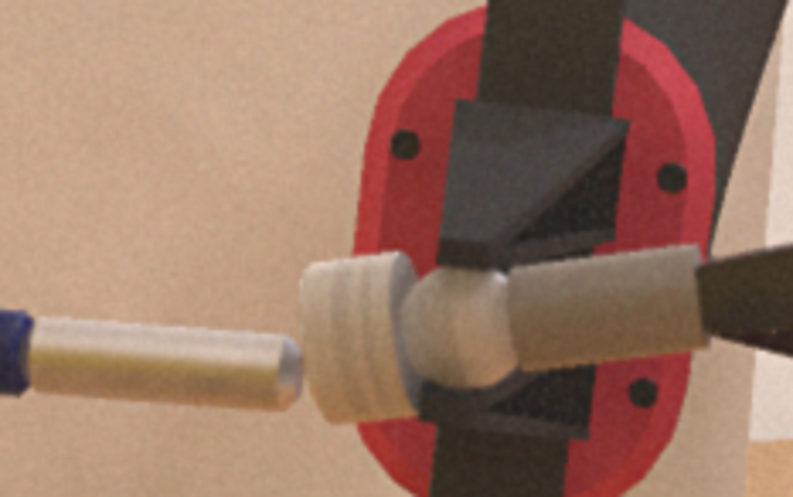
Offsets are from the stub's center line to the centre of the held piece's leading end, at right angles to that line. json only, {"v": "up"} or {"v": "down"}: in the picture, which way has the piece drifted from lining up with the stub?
{"v": "up"}

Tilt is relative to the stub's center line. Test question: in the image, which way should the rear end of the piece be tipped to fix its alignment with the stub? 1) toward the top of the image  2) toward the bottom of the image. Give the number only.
2

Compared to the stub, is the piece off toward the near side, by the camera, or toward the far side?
Toward the near side, 5.6 mm.

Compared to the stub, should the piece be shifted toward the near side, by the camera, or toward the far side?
Toward the far side, 5.6 mm.

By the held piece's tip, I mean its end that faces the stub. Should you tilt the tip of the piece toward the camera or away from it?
toward

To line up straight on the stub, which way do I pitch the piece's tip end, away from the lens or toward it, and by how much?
Toward the lens, 6°
